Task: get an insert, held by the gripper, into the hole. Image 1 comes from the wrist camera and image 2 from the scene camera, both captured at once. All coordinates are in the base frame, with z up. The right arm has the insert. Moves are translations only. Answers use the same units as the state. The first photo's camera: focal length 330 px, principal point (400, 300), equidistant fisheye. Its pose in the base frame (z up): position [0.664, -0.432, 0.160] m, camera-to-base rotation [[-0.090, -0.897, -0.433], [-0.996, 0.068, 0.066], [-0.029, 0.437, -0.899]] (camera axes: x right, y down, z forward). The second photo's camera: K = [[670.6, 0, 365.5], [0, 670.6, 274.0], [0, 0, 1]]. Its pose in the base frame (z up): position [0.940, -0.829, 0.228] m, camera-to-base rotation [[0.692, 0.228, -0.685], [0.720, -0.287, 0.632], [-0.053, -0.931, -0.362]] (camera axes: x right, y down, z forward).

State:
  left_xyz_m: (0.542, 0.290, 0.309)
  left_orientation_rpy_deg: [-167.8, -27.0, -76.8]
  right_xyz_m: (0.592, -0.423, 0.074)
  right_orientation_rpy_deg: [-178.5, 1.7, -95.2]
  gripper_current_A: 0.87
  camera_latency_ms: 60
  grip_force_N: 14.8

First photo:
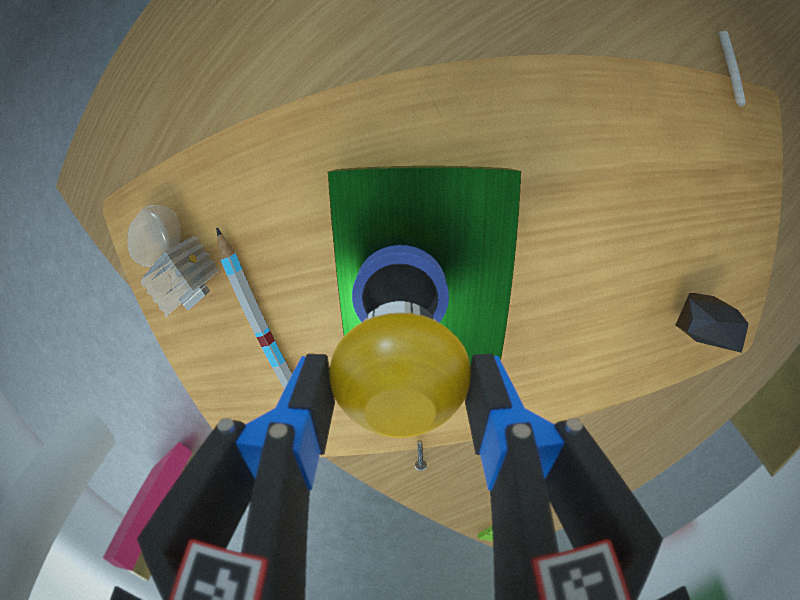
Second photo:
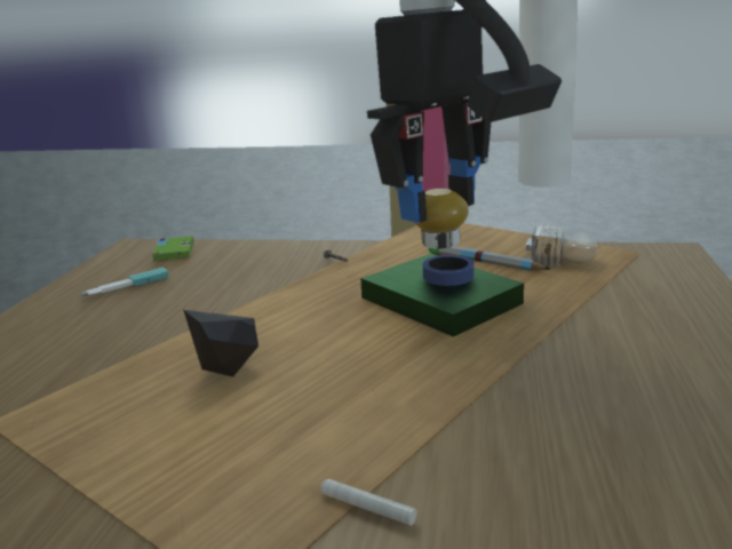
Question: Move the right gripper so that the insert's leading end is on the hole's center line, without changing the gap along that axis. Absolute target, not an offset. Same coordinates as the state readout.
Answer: (0.600, -0.423, 0.074)

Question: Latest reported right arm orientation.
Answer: [-178.5, 1.7, -95.2]

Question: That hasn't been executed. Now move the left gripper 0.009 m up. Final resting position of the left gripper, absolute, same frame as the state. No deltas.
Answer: (0.542, 0.290, 0.318)
